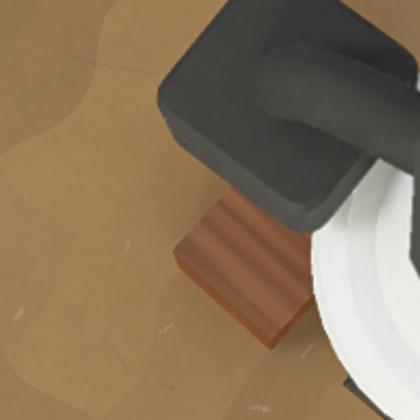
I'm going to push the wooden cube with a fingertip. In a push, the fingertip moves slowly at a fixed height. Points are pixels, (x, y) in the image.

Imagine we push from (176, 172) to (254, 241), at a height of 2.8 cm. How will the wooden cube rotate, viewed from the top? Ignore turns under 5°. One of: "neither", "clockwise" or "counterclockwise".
neither
